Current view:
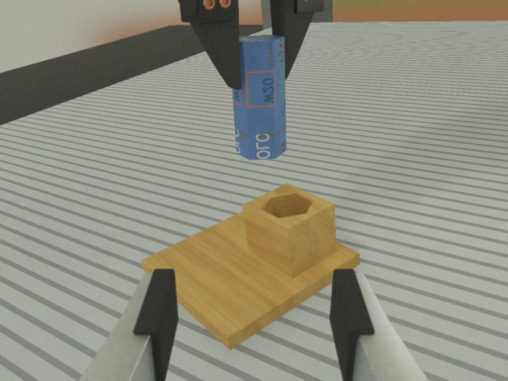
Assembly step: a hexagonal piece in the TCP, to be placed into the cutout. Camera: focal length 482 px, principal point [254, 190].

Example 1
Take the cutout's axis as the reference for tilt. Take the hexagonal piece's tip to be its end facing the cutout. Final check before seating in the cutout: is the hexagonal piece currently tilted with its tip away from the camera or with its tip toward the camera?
It is tilted with its tip 3° toward the camera.
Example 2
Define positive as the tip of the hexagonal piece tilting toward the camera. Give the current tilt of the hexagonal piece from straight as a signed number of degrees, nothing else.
3
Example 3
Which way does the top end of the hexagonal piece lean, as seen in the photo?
Right
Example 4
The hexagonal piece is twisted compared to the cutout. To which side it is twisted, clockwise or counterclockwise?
Clockwise
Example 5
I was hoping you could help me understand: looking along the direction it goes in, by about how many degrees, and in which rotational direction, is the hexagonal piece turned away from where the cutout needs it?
6° clockwise
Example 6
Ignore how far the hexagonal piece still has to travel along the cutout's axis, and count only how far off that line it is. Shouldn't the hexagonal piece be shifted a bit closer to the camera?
Yes
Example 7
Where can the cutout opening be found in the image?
[287, 204]
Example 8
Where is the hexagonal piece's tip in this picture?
[261, 151]
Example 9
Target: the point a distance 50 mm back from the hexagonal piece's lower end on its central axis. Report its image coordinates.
[257, 58]
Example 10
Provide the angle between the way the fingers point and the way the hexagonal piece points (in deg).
0°
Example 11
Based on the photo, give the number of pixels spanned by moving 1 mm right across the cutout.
1.8
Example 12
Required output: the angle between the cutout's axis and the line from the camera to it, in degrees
61°
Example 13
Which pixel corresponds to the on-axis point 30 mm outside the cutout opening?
[283, 153]
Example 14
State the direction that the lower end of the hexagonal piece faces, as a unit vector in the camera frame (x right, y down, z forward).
[0.05, 0.91, 0.41]
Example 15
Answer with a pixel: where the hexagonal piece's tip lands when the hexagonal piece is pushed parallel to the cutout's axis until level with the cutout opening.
[265, 193]
